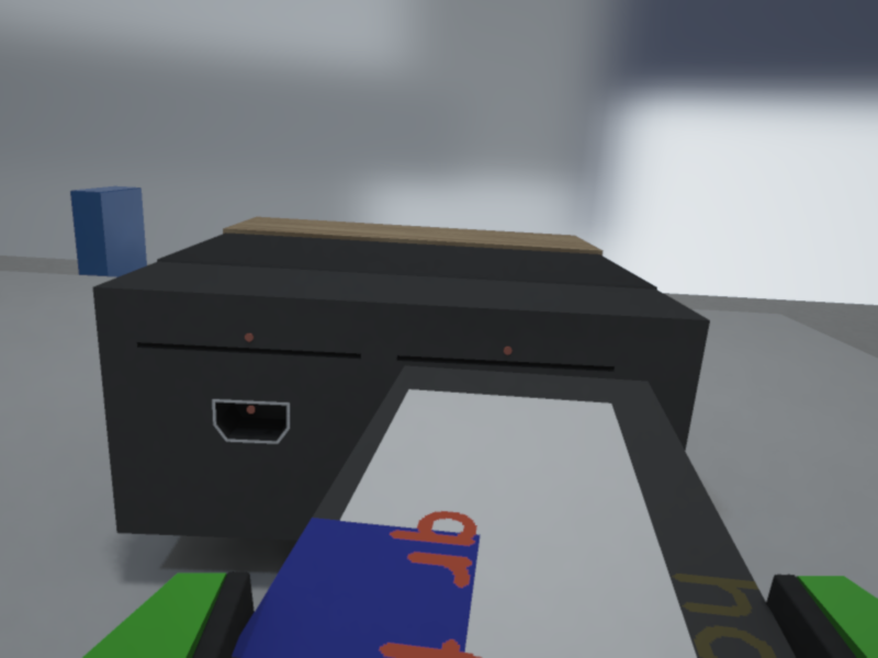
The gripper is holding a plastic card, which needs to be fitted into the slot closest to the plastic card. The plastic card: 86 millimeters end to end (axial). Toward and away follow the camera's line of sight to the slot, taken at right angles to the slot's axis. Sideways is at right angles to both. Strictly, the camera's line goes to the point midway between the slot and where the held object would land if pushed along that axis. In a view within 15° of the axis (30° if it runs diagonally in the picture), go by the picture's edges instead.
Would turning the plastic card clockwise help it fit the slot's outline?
Yes.
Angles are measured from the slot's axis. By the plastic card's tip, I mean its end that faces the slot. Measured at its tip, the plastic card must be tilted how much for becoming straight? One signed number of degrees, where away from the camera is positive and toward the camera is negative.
-4°
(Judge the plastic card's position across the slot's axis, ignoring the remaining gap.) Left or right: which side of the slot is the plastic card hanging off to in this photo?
right
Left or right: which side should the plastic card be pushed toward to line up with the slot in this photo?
left
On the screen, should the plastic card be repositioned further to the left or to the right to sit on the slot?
It should be repositioned further to the left.
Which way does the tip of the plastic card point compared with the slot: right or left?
Right
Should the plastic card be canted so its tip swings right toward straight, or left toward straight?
Left
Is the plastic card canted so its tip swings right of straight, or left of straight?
Right
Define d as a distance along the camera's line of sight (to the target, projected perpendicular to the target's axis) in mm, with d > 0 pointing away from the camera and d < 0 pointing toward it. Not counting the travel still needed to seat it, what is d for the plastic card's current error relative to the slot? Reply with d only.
-2
